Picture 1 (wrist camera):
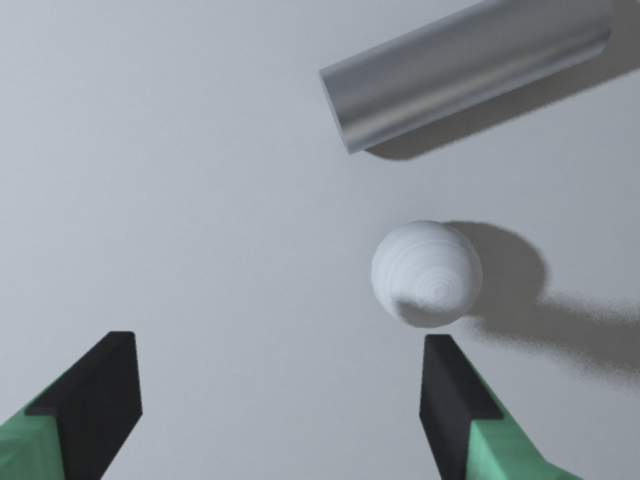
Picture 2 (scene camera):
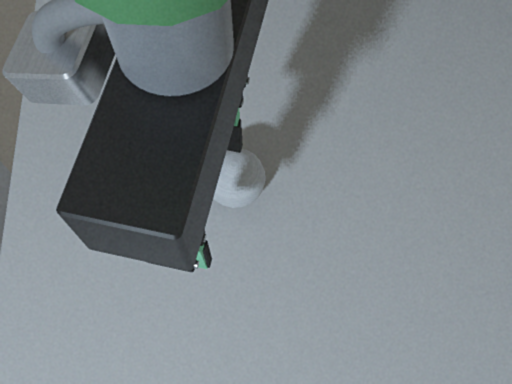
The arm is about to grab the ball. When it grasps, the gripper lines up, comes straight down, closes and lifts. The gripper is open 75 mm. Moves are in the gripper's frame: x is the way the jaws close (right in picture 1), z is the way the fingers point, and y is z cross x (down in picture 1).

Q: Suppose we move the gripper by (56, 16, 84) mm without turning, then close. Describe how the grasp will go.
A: It's held firmly, and lifts cleanly.

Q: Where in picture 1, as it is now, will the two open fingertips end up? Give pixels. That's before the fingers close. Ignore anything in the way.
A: (336, 310) and (497, 312)
